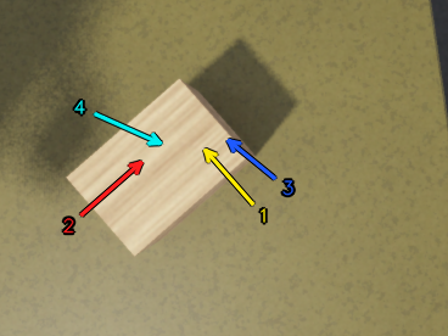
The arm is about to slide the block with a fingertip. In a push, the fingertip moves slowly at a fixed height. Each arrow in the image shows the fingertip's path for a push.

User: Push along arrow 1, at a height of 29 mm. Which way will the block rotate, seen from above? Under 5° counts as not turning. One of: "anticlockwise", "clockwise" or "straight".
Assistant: anticlockwise
